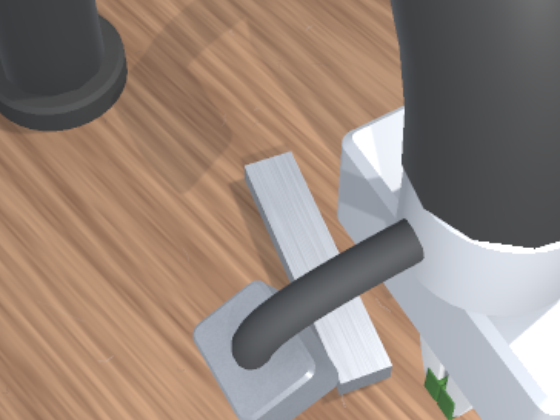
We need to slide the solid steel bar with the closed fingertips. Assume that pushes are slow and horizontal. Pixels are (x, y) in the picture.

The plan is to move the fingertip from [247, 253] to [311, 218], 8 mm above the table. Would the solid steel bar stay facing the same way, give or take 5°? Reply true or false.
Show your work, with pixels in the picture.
In the picture, it goes mostly right.
The center of mass is at [314, 266].
The push's line passes above the center of mass.
Pushing right, above the center of mass, turns it clockwise.
Answer: false
